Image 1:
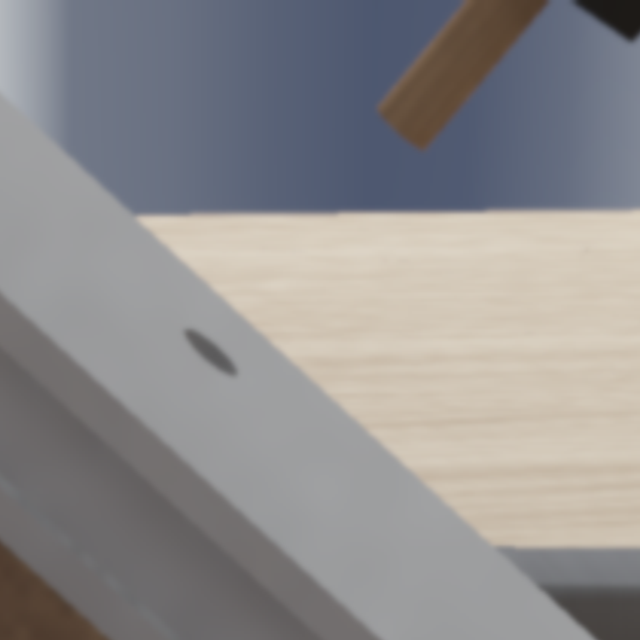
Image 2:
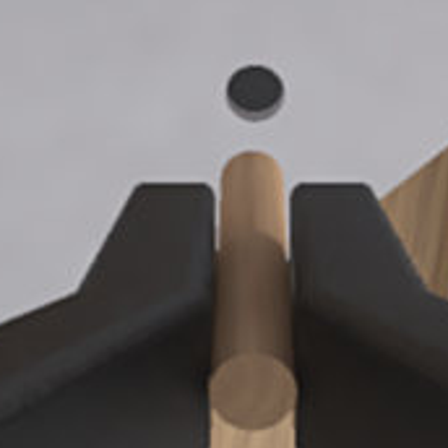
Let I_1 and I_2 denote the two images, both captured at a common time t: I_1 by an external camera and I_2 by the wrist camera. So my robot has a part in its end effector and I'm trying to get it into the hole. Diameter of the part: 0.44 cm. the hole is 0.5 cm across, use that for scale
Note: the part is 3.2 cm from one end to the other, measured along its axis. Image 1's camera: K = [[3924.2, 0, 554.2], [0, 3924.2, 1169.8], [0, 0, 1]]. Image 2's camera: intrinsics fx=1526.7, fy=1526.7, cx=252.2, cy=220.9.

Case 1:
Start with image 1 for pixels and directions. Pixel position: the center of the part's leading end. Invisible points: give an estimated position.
[401, 128]

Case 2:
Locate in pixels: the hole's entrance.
[211, 352]

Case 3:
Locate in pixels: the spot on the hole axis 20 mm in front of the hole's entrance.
[387, 141]

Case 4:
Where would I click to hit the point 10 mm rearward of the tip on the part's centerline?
[493, 18]

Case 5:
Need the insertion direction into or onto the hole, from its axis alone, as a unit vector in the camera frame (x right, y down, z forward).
[-0.65, 0.67, 0.35]

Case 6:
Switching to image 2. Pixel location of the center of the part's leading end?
[252, 180]

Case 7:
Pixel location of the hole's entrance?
[254, 93]

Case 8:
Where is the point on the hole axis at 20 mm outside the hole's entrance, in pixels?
[255, 174]

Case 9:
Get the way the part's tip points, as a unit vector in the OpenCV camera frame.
[0.00, -0.37, 0.93]

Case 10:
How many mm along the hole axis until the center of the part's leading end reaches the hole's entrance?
21.4 mm

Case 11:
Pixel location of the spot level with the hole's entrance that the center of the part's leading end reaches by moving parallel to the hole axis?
[252, 93]

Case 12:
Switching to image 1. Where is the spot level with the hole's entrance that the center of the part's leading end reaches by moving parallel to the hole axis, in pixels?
[212, 354]
